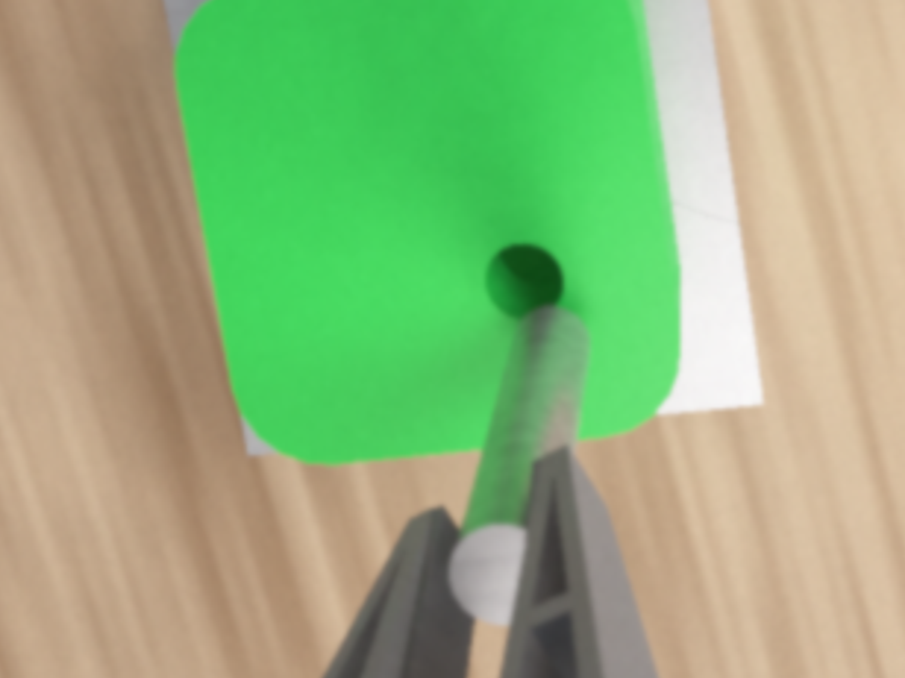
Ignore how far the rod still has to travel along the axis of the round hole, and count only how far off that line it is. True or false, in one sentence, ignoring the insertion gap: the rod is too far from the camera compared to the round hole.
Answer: True, it is too far from the camera.

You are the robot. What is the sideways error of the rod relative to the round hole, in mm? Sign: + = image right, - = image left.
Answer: +4.6 mm

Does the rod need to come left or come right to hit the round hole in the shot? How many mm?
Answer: Left, 4.6 mm

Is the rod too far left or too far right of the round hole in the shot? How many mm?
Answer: Right, 4.6 mm
